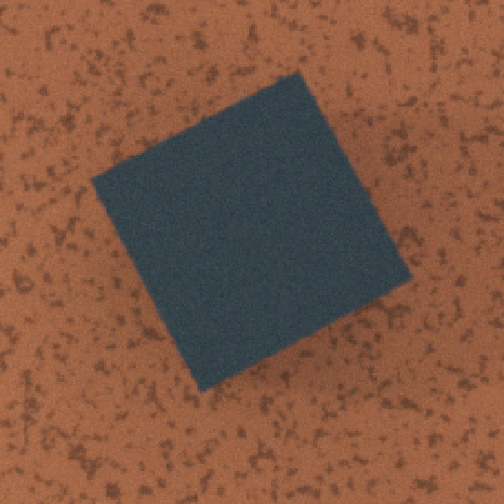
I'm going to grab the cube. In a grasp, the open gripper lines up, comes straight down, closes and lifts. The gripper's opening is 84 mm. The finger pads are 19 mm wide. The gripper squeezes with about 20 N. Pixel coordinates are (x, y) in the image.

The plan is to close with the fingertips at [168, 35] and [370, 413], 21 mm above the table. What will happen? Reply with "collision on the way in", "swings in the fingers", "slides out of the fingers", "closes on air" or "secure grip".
secure grip
